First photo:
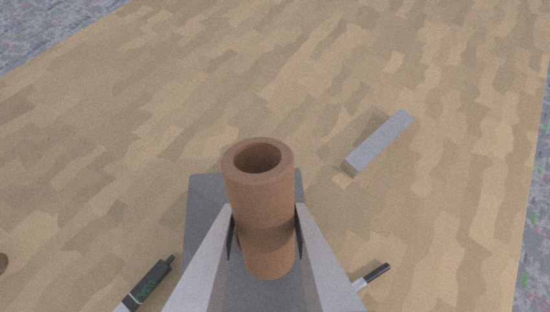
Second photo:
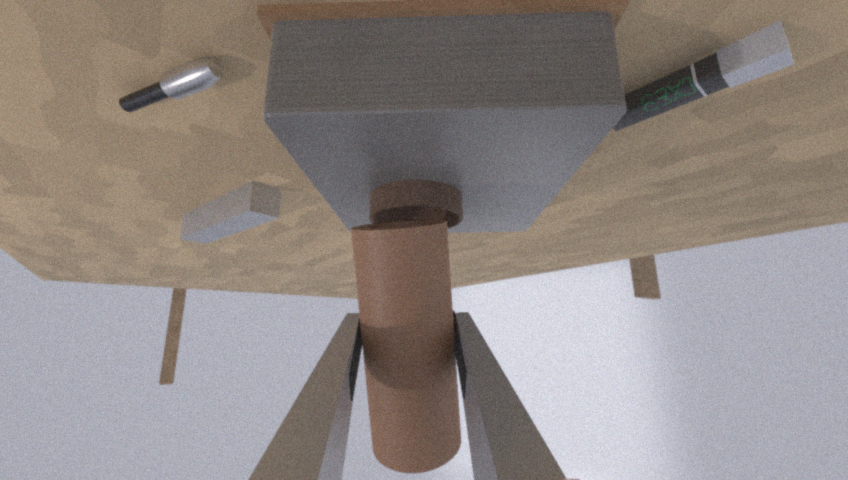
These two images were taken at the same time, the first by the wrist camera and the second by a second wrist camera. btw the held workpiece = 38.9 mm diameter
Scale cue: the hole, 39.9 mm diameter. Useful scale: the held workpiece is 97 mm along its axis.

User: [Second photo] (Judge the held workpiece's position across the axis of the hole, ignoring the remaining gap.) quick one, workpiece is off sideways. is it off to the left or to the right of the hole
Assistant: to the left
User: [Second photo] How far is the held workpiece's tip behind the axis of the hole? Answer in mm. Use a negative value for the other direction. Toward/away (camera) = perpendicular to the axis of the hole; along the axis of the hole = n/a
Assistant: -19.0
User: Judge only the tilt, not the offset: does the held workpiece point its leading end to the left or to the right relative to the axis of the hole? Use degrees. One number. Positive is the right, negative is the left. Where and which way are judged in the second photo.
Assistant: -5
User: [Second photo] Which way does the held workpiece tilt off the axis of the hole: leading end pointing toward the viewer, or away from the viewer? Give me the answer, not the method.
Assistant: toward
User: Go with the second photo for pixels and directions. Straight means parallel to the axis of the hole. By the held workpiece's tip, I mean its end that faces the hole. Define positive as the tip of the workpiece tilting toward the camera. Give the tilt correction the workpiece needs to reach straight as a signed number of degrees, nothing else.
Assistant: -22
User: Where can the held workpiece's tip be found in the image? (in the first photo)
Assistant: (269,254)
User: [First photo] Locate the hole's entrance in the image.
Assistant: (260,231)
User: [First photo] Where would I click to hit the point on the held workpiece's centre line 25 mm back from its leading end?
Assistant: (267,235)
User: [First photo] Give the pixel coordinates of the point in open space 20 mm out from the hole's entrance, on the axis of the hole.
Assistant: (259,225)
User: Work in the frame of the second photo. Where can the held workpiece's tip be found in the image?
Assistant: (399,224)
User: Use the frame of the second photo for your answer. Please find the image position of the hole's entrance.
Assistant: (416,220)
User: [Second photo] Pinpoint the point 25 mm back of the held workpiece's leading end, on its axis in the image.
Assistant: (404,284)
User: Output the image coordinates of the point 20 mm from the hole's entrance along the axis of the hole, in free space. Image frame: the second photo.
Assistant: (416,263)
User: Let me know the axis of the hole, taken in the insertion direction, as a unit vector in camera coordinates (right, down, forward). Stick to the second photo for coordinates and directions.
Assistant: [-0.01, -0.97, 0.25]
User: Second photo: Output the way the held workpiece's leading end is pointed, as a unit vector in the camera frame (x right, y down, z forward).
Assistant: [-0.07, -0.99, -0.13]
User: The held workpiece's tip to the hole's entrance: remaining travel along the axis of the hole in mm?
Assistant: 7.5 mm
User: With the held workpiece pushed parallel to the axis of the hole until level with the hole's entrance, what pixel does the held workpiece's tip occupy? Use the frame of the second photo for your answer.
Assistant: (399,206)
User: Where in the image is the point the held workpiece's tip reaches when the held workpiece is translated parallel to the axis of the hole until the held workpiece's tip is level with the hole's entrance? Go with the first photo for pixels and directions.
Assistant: (269,256)
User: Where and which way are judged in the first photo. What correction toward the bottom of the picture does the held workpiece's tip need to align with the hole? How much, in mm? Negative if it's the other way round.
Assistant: -18.9
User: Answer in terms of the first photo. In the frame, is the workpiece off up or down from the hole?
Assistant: down
